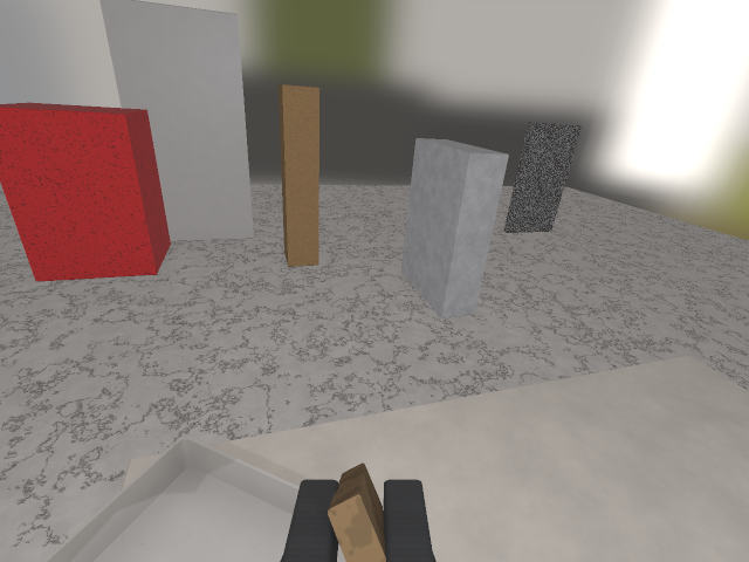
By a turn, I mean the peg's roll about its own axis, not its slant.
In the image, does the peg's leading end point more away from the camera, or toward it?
away

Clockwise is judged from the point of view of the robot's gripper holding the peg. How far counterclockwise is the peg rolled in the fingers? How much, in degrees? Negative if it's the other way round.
25.1
